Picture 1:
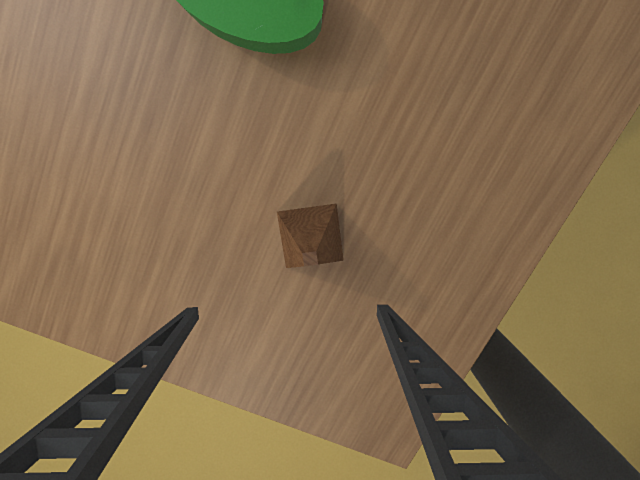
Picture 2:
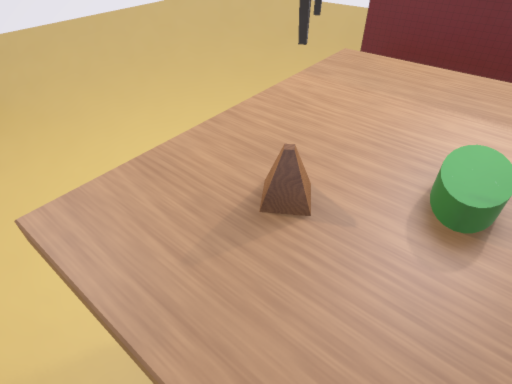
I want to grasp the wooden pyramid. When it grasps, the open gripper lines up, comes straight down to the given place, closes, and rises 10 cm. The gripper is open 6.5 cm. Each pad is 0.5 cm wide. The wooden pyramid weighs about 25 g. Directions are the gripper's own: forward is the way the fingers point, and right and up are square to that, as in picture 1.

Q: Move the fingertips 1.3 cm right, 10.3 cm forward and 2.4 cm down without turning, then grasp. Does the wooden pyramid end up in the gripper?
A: No

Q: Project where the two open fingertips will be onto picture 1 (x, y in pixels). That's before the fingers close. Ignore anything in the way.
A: (269, 275) and (369, 273)
